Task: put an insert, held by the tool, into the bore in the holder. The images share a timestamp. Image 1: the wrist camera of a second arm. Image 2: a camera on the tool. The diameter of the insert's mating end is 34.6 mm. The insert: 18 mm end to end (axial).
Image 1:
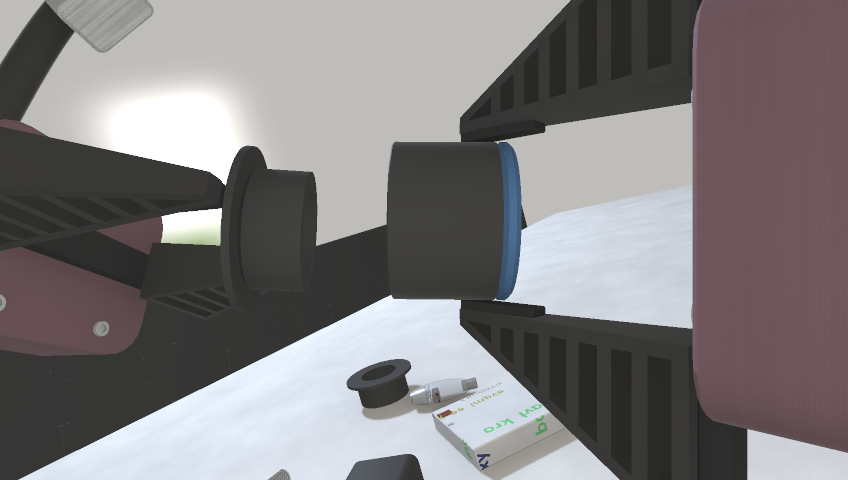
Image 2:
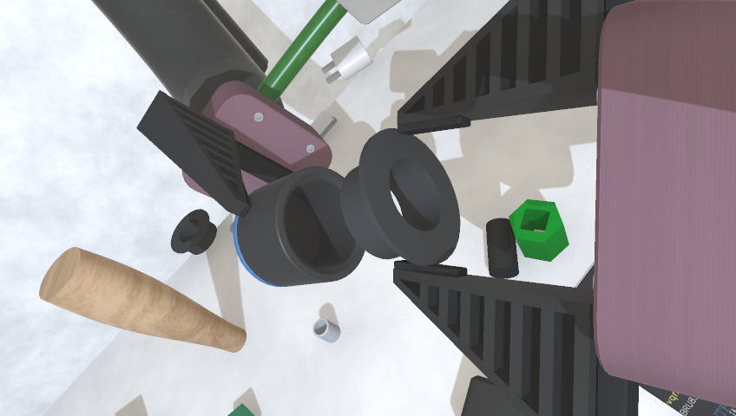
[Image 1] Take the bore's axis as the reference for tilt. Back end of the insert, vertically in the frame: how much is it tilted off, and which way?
3°, up
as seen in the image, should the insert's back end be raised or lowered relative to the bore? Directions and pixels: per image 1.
it should be lowered.
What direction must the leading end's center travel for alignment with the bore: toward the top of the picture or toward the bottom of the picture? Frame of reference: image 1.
up
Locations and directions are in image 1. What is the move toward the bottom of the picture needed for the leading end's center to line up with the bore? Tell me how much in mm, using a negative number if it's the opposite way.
-3.3
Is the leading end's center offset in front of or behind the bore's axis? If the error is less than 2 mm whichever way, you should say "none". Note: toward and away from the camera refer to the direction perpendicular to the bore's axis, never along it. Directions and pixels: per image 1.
none
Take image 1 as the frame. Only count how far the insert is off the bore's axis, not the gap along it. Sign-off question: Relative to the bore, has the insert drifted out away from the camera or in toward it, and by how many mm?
In toward the camera, 1.3 mm
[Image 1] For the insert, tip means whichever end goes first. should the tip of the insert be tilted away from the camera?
no
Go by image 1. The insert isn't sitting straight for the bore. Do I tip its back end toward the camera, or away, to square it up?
Away
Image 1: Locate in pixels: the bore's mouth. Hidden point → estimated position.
(394, 220)
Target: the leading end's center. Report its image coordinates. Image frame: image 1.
(309, 231)
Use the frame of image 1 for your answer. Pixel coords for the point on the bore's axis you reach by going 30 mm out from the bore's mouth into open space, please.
(292, 220)
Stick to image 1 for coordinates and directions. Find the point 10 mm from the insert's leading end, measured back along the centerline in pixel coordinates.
(274, 230)
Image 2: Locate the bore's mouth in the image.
(326, 222)
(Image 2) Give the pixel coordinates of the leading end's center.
(378, 211)
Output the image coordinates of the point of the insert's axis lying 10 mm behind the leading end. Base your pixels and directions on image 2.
(399, 201)
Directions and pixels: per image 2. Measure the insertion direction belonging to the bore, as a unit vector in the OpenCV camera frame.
[-0.70, 0.19, 0.69]
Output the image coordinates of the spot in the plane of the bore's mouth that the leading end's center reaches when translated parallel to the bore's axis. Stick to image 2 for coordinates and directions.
(333, 223)
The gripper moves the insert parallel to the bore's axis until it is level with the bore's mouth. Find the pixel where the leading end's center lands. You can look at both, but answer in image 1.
(393, 232)
